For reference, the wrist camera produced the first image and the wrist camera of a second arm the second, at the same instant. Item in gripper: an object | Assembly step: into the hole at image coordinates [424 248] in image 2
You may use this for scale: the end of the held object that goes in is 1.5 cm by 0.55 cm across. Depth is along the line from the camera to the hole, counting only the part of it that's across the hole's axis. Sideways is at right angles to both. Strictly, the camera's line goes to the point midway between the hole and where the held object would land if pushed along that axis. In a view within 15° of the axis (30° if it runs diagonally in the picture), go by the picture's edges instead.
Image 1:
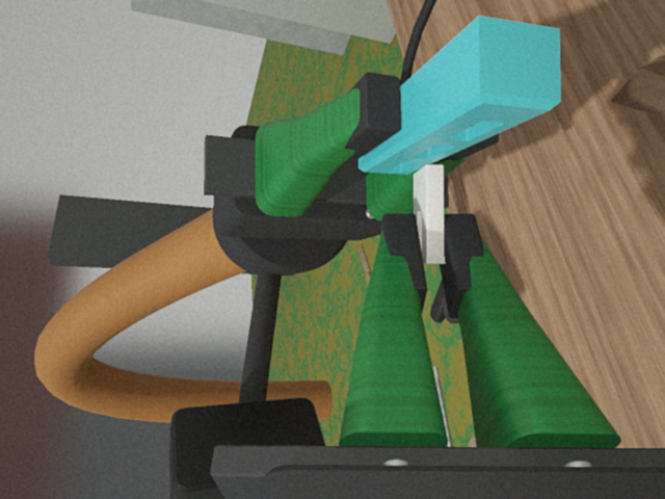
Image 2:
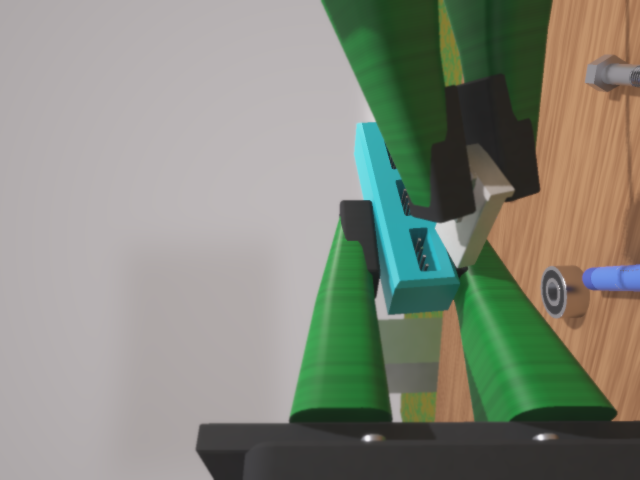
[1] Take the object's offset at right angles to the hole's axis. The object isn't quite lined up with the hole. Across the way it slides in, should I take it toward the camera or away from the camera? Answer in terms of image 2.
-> toward

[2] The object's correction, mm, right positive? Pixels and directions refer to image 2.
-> -7.5 mm

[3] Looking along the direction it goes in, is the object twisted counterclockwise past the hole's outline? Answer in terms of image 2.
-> Yes.

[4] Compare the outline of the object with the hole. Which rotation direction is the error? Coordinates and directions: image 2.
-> Counterclockwise

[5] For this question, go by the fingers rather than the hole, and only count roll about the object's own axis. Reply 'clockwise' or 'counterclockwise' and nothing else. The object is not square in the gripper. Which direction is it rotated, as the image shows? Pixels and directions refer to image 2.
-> clockwise

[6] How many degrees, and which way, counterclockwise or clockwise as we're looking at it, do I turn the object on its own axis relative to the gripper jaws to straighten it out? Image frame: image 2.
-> 6 degrees counterclockwise
